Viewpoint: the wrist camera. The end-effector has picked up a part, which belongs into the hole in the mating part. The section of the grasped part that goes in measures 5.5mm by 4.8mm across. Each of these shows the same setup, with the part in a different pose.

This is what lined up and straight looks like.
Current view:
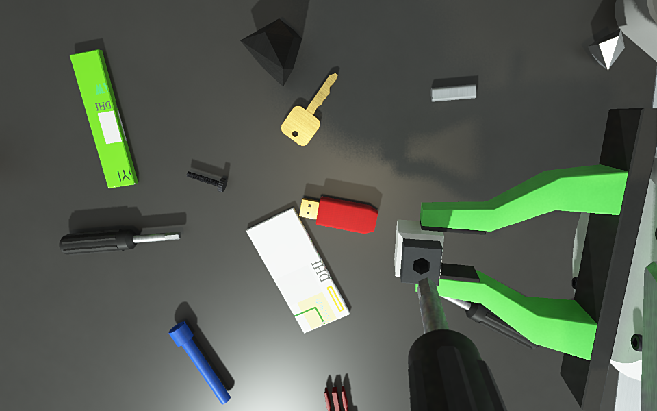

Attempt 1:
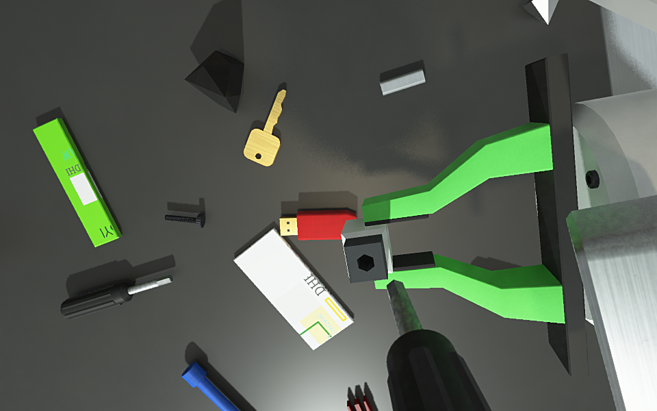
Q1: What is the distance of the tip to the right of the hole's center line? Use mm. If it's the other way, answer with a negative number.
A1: 9.0

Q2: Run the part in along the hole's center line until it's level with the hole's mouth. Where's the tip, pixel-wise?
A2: [394, 272]

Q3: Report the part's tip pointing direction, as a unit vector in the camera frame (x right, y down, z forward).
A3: [0.03, -0.21, 0.98]

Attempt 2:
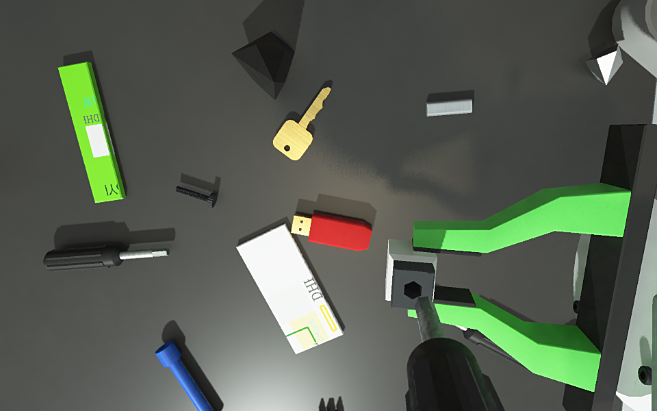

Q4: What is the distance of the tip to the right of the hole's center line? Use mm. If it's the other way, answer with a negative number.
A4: 2.5

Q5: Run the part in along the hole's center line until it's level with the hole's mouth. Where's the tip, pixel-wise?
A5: [422, 296]

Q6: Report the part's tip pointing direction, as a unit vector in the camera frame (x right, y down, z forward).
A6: [0.15, -0.13, 0.98]

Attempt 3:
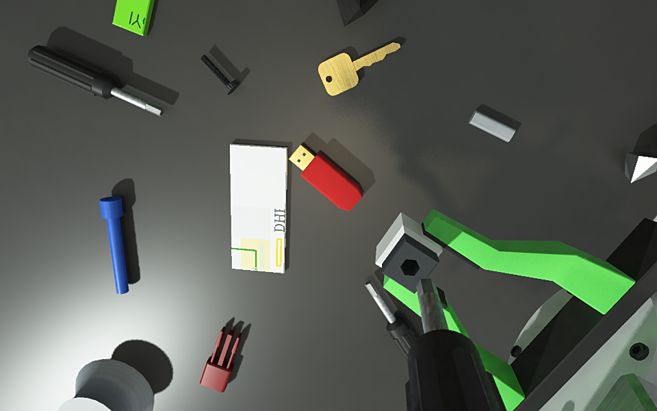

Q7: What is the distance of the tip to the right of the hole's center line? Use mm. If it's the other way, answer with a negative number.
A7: 3.5

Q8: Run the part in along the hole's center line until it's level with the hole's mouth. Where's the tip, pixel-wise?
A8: [423, 275]

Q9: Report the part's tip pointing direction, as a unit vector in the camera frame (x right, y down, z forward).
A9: [0.15, -0.22, 0.96]

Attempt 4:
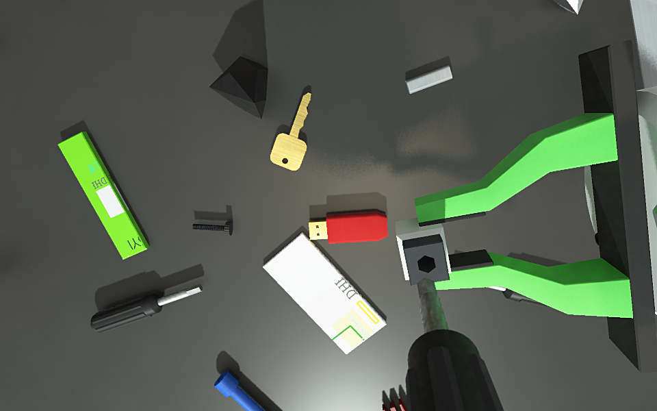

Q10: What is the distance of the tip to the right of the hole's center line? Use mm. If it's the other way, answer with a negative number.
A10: -1.7

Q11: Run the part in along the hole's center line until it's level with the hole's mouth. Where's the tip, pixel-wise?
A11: [422, 271]

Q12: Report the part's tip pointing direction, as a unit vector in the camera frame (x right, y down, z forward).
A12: [0.15, -0.22, 0.96]

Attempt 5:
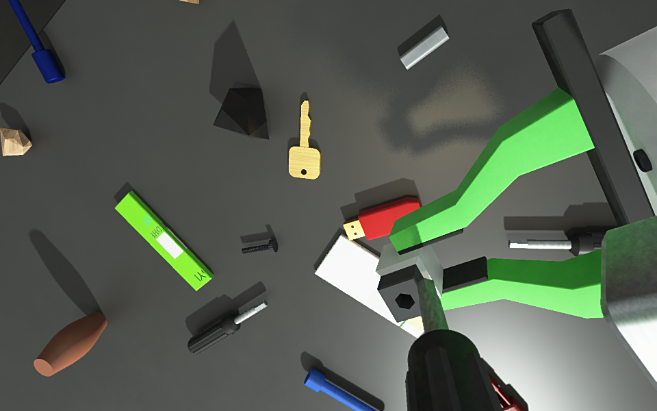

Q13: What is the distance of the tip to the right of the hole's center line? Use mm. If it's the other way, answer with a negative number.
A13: 5.2

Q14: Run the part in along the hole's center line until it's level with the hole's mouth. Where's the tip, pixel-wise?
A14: [426, 284]

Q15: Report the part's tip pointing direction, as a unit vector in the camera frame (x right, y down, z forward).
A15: [0.15, -0.22, 0.96]
